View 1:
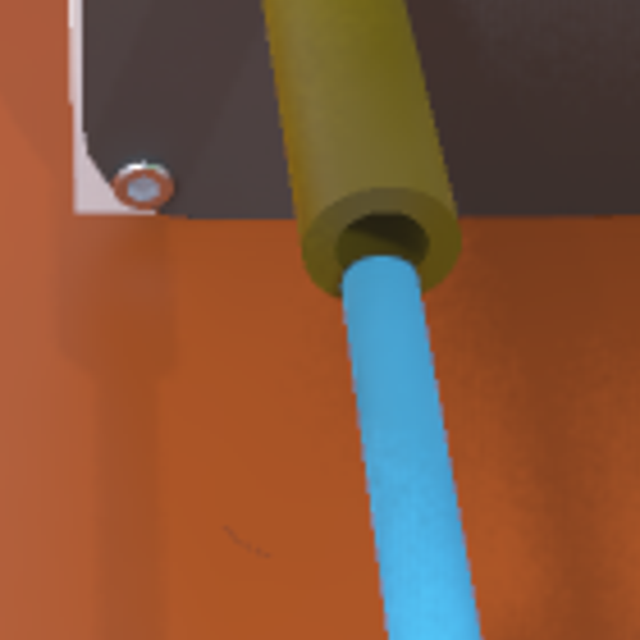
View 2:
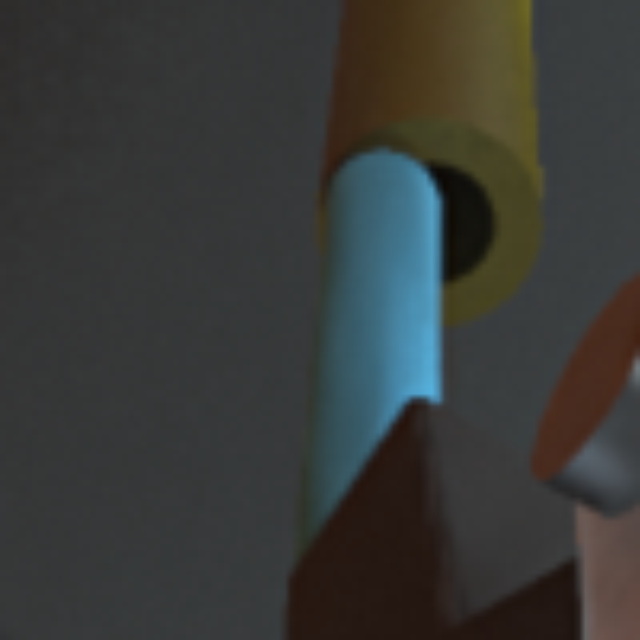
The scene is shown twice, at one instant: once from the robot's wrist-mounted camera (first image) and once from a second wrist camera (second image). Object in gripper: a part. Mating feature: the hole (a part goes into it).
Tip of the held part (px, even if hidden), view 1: [378, 278]
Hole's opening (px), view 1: [381, 247]
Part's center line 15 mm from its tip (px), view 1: [407, 463]
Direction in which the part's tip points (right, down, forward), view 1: [0.00, -0.56, 0.83]
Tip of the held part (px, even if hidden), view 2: [382, 198]
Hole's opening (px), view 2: [428, 224]
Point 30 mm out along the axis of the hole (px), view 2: [417, 557]
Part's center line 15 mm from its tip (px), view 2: [376, 334]
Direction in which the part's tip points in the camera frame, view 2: [-0.01, -0.30, 0.95]
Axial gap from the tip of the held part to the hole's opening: 0.02 cm
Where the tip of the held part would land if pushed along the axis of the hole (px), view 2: [382, 197]
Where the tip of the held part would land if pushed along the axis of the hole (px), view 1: [378, 275]
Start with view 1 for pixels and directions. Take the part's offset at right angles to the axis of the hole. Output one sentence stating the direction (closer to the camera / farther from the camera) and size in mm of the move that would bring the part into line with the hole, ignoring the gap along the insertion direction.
Move it 2.3 mm closer to the camera.
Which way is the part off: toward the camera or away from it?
Away from the camera, 2.3 mm.
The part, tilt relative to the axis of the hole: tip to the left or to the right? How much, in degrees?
1 degree right
